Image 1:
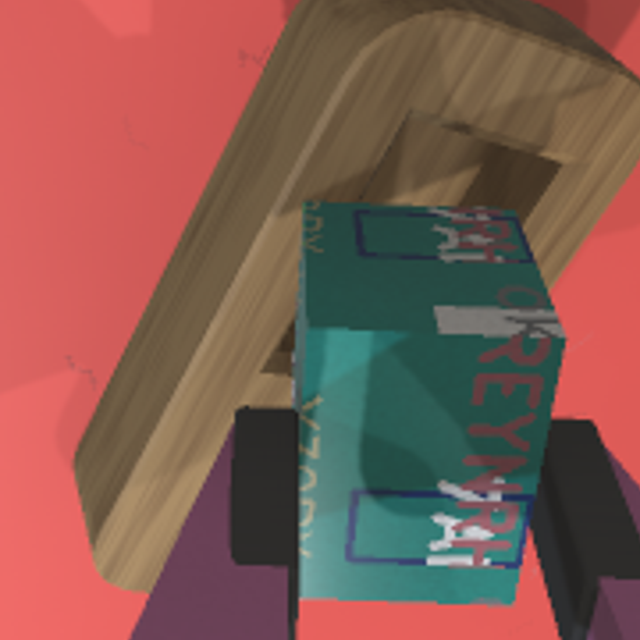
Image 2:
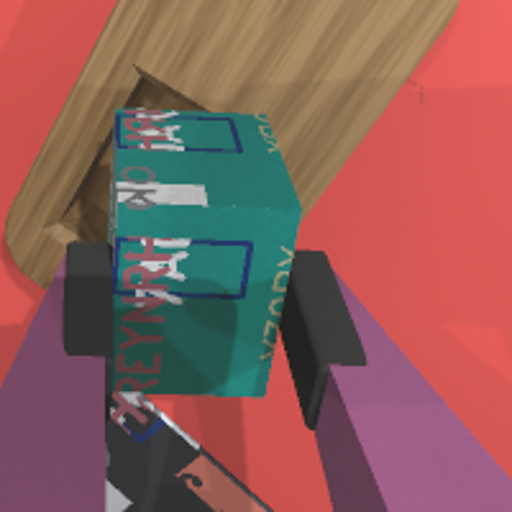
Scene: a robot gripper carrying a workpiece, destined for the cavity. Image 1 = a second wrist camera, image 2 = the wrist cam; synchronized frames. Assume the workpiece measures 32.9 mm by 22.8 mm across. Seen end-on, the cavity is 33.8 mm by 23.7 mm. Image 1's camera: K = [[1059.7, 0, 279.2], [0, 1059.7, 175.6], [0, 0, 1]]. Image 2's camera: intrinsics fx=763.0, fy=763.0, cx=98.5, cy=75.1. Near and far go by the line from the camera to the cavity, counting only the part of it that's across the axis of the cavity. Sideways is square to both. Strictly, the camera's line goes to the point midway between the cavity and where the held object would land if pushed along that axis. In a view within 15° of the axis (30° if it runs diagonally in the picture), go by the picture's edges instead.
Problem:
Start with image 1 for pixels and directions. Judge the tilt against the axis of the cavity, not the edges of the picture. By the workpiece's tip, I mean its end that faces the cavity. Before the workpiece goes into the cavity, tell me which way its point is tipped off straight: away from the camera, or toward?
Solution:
Away

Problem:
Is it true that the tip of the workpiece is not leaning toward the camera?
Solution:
Yes

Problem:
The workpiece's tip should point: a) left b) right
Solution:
a

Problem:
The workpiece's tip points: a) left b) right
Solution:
b

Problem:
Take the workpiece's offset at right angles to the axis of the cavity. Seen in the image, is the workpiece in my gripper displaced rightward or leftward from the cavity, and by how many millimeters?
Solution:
Leftward, 7 mm

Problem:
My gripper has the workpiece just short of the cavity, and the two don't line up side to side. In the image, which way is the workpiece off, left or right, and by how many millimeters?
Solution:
Left, 7 mm

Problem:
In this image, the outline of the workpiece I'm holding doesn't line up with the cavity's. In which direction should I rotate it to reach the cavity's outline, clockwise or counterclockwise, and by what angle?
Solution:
Clockwise, 22.9°.
